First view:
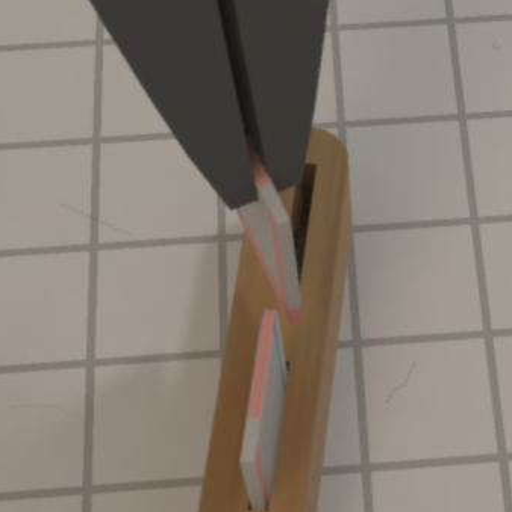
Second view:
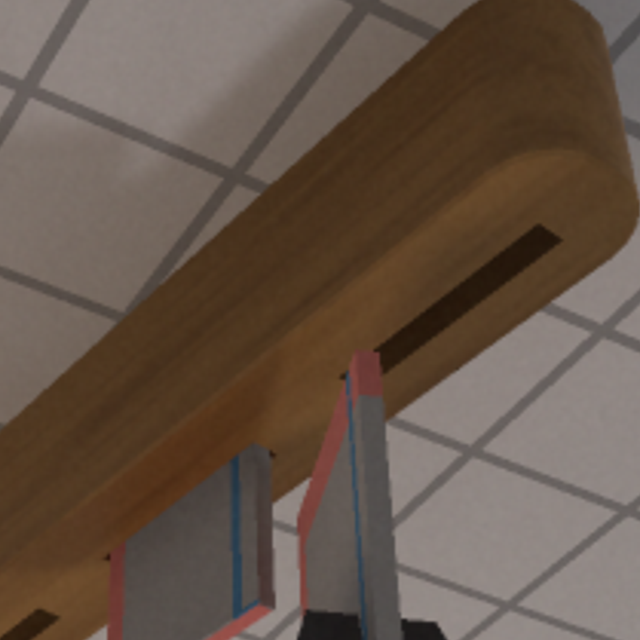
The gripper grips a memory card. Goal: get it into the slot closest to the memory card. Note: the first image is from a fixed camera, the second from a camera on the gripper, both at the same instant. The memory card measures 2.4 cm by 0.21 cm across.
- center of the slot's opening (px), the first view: [298, 226]
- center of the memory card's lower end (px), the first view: [268, 262]
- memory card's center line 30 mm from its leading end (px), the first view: [251, 162]
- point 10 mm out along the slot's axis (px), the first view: [295, 195]
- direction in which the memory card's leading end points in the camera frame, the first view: [-0.01, 0.51, 0.86]
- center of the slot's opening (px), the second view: [445, 312]
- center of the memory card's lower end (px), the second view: [335, 438]
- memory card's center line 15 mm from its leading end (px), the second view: [343, 567]
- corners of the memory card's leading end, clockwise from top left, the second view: [355, 347], [379, 350], [318, 518], [297, 516]
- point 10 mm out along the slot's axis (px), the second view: [454, 393]
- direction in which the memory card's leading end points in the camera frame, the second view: [0.05, -0.82, 0.57]
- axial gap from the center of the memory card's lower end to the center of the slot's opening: 8.7 mm
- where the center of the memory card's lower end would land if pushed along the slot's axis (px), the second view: [331, 368]
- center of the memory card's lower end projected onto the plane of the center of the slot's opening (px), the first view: [272, 288]
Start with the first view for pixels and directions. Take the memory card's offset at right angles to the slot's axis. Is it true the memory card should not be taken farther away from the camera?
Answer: No
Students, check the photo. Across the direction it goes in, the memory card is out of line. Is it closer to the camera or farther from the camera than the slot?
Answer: Closer
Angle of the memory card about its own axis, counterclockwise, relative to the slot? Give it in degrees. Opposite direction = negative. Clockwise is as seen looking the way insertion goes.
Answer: 30
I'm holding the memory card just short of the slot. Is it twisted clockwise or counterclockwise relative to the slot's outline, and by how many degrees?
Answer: Counterclockwise, 30 degrees.
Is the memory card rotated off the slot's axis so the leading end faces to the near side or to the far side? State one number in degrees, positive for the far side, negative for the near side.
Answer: 0
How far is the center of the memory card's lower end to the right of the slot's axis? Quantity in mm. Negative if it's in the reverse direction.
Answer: -5.8
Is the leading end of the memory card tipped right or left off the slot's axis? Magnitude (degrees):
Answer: 0°
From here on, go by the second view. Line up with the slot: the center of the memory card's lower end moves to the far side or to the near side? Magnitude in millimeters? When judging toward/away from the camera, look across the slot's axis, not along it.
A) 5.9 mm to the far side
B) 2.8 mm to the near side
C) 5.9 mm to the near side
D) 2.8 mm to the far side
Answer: C
